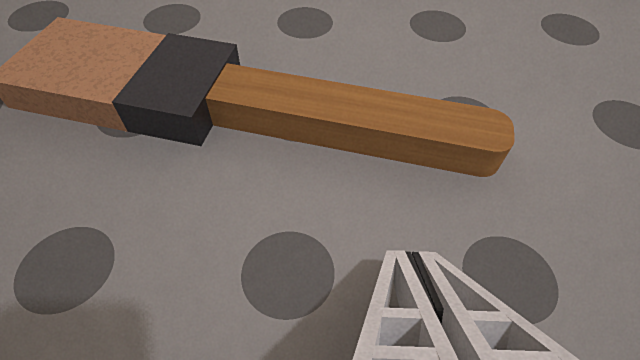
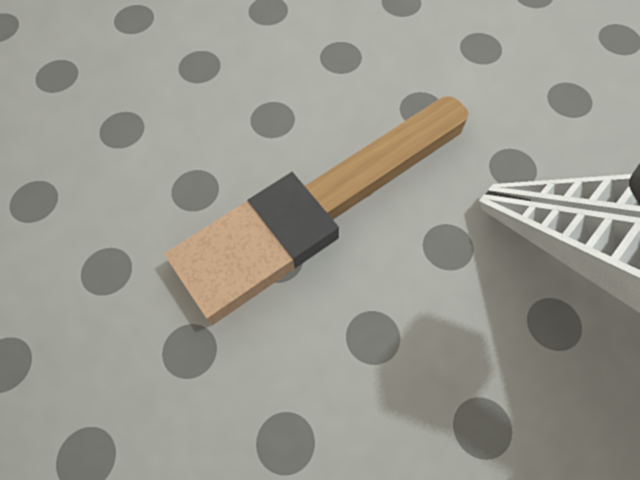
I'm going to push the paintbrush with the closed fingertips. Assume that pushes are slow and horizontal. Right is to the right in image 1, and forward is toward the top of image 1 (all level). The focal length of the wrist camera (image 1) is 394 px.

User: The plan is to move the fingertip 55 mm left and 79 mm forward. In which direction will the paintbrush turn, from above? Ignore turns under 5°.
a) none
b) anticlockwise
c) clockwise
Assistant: b
